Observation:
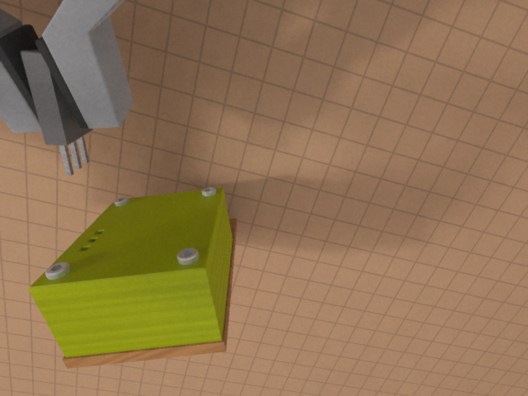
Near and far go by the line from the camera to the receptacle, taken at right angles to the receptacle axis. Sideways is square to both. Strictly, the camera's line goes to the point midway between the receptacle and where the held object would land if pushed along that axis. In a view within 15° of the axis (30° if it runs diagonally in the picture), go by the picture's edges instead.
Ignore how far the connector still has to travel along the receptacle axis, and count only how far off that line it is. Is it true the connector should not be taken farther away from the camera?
Yes
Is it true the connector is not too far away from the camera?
No
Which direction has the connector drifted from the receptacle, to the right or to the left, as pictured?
It has drifted to the right.
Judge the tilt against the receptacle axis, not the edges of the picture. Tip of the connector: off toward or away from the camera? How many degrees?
Away, 10°
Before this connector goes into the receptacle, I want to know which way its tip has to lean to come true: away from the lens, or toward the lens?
Toward the lens
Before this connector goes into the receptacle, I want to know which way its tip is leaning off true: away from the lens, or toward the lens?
Away from the lens
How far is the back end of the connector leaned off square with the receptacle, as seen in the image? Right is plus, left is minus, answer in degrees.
7°
